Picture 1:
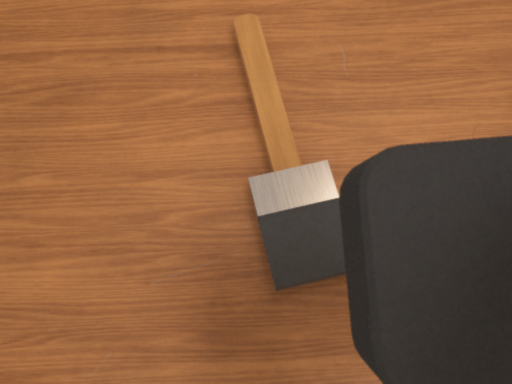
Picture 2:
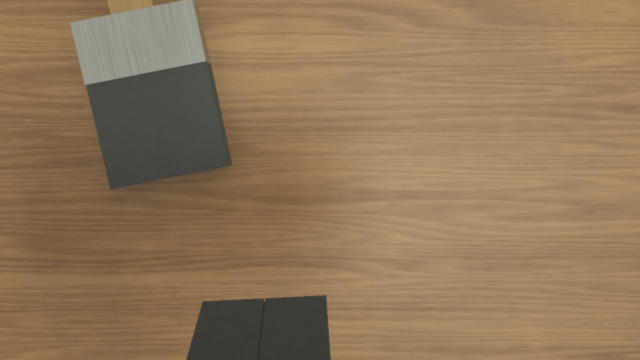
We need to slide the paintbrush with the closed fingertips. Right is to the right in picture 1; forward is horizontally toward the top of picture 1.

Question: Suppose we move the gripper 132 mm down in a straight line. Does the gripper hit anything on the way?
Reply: No
